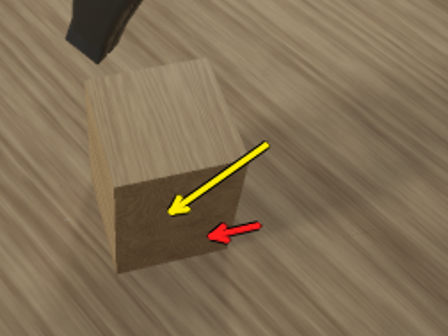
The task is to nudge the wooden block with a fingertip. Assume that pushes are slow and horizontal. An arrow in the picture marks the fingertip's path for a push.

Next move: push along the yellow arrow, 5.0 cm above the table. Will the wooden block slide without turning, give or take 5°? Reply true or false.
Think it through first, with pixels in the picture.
The push goes from [266, 145] to [171, 211].
In the picture, it goes mostly left.
The center of mass is at [160, 169].
The push's line passes below the center of mass.
Pushing left, below the center of mass, turns it clockwise.
Answer: false
